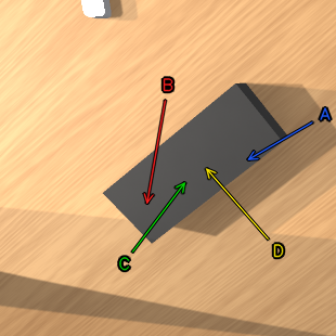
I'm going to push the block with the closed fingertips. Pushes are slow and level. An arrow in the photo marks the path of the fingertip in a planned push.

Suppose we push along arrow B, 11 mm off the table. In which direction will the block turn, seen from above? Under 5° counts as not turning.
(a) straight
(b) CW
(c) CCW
c
